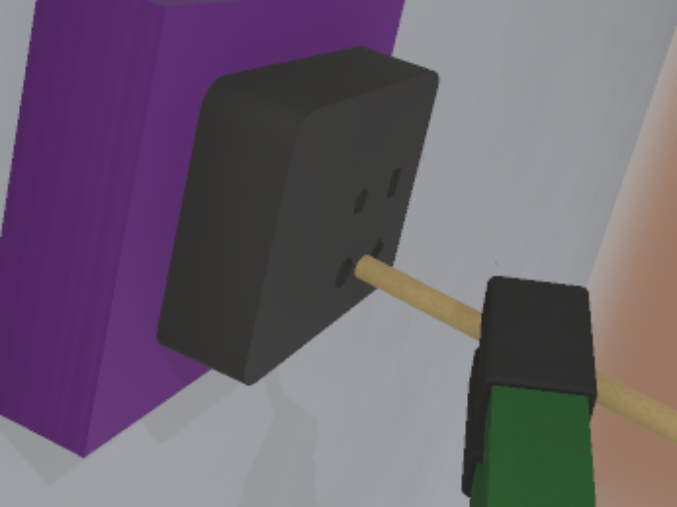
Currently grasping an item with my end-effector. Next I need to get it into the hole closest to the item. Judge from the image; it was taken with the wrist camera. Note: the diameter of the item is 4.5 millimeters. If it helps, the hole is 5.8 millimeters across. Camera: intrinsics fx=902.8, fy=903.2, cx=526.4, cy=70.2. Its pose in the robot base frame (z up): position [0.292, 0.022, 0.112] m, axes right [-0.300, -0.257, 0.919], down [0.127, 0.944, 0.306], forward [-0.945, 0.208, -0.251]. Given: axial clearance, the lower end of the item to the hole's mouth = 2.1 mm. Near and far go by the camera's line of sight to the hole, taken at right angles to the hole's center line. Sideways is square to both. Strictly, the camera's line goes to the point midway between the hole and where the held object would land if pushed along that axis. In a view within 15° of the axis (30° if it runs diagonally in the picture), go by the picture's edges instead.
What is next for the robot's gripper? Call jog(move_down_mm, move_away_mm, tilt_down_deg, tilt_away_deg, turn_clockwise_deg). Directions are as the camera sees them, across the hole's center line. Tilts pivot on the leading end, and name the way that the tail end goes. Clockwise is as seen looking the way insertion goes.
jog(2.4, -2.1, -4, 10, 0)
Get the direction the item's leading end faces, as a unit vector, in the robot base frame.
[-0.19, 0.02, -0.98]
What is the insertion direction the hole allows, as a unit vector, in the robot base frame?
[0.00, 0.00, -1.00]
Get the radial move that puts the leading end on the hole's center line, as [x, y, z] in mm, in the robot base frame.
[3.0, 1.1, 0.0]
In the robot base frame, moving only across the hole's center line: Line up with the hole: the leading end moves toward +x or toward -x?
+x
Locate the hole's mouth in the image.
[343, 273]
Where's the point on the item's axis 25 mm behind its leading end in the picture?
[474, 323]
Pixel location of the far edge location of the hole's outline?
[348, 275]
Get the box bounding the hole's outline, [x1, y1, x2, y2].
[335, 257, 352, 288]
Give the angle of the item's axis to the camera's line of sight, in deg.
60
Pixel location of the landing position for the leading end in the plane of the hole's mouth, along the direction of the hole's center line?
[353, 262]
